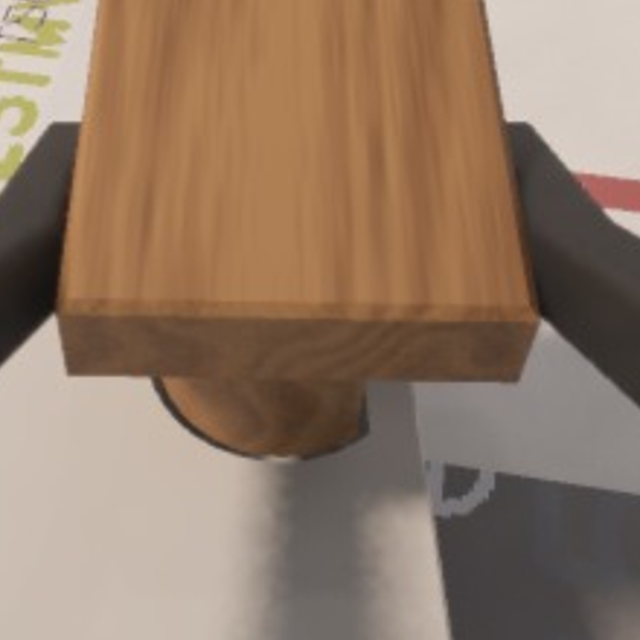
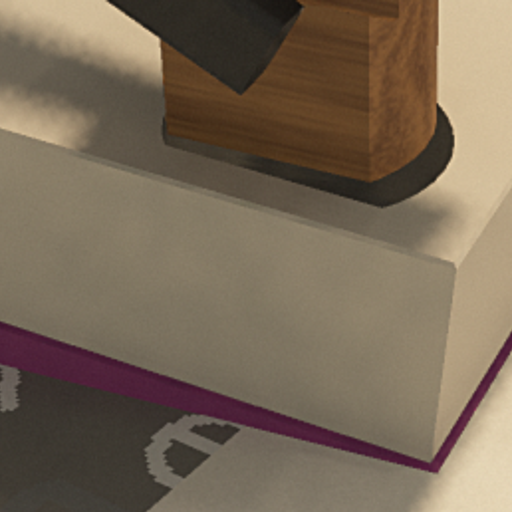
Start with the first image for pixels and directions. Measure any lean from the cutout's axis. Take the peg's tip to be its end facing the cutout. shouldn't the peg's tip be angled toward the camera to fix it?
yes

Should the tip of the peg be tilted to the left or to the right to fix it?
The tip should be tilted to the right.

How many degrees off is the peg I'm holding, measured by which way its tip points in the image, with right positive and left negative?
-2°

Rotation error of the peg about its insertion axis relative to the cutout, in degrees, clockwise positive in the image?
+2

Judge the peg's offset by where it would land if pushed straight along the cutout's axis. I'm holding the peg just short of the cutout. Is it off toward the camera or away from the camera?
It's off toward the camera.

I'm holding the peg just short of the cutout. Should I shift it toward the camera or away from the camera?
I should shift it away from the camera.
